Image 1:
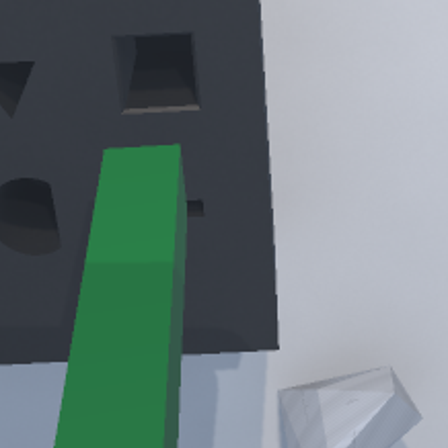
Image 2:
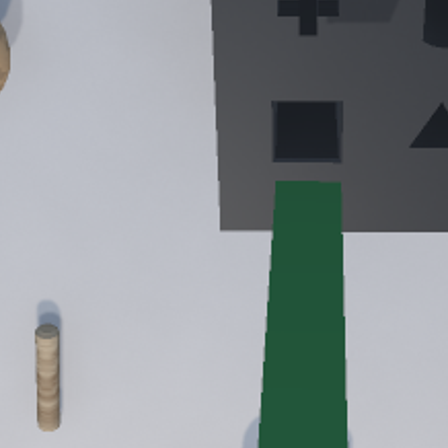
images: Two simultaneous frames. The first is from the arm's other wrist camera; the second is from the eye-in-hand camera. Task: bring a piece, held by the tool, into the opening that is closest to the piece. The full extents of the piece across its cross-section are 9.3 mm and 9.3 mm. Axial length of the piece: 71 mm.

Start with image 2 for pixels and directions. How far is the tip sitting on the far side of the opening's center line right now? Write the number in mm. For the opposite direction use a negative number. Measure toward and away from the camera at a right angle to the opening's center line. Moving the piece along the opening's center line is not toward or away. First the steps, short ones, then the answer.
Image 2: tip at (308, 209), opening at (307, 132)
Image 1: tip at (146, 180), opening at (156, 73)
Let g be the gap along the axis, d the offset away from image 2's camera, and s the offset to the right in image 2
s ≈ 0.0 mm
In image 2 it looks 11.0 mm out along the axis: 0.49 g + 0.87 d = 11.0
In image 1 it looks 13.1 mm out along the axis: 0.37 g - 0.89 d + 0.26 s = 13.1
Solving: g = 28.0 mm, d = -3.1 mm
Answer: -3.1
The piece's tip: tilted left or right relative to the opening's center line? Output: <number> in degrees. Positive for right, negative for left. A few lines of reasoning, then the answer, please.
Tip at (308, 209)
30 mm back along its center line: (305, 336)
If it were straight, that would be at (310, 341)
The difference has a component of 4.4 px left
At about 8.14 px/mm, that's 4.4 / 8.14 = 0.5 mm
Its back end leans asin(0.5 / 30) = 1° that way, so its tip points right
Answer: 1
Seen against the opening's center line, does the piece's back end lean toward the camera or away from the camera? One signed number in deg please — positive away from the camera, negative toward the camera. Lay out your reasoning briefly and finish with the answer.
Tip at (308, 209)
30 mm back along its center line: (305, 336)
If it were straight, that would be at (310, 341)
The difference has a component of 4.4 px toward the camera
At about 6.35 px/mm, that's 4.4 / 6.35 = 0.7 mm
Its back end leans asin(0.7 / 30) = 1° that way, so its tip points away from the camera
Answer: -1
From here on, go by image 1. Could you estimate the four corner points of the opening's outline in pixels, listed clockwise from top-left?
(115, 39), (190, 35), (197, 106), (124, 110)
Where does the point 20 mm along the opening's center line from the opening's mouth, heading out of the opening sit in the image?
(147, 131)
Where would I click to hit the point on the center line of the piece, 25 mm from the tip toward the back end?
(135, 287)
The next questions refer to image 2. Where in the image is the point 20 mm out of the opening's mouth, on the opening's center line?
(308, 196)
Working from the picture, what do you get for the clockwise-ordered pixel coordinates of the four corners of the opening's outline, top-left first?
(274, 103), (340, 103), (338, 160), (275, 160)
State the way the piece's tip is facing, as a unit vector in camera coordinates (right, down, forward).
[0.02, -0.55, 0.83]
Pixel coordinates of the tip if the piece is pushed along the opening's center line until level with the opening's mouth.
(307, 115)
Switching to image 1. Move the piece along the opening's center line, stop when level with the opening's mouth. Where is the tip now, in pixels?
(159, 93)
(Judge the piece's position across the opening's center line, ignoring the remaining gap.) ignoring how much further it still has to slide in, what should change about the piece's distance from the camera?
make it closer
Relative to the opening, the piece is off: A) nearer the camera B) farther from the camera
B
